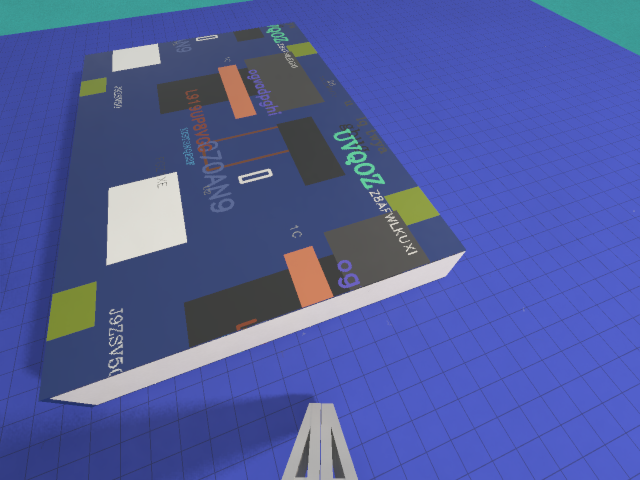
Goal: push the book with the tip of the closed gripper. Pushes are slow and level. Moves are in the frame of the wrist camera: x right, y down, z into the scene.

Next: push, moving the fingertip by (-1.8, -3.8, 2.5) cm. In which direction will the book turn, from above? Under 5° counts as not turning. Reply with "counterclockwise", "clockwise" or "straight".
straight
